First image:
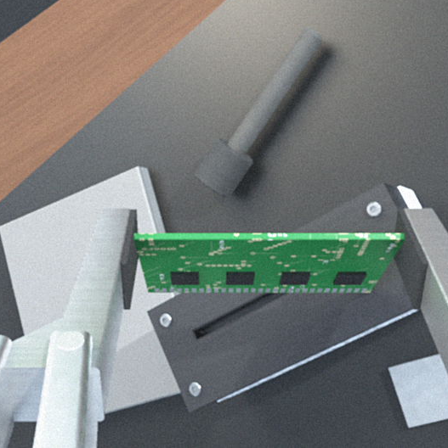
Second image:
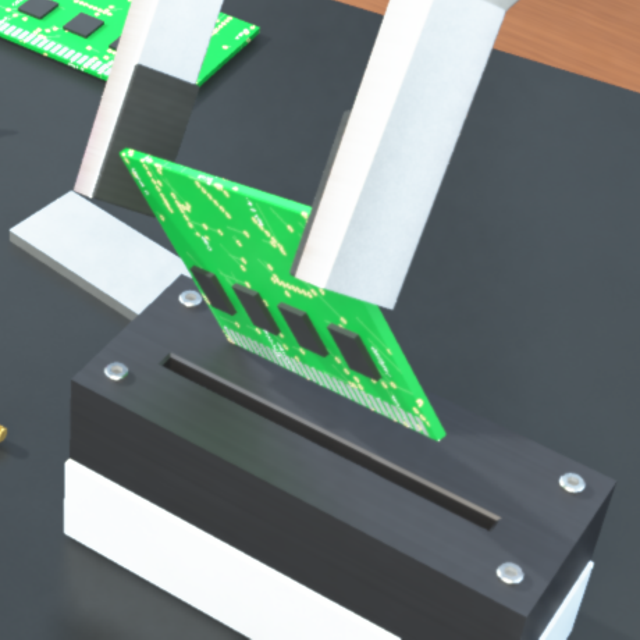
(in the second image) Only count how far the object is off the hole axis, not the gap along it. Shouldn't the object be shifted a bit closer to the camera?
No

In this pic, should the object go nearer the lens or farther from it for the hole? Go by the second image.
Farther

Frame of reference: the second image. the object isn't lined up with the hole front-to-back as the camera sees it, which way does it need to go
back, away from the camera

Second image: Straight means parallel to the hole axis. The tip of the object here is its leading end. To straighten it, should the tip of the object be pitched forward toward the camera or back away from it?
The tip should be pitched back away from the camera.

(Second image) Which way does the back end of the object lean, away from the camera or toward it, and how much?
Away from the camera, 7 degrees.

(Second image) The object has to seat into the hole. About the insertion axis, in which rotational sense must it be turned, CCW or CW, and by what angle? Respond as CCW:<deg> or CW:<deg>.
CCW:22

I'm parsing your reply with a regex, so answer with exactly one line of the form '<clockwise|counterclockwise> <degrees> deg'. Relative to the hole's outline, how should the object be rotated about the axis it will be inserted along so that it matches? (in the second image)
counterclockwise 22 deg

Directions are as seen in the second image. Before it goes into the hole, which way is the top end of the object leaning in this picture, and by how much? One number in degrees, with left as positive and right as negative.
32°

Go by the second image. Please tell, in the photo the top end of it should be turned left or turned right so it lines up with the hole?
right
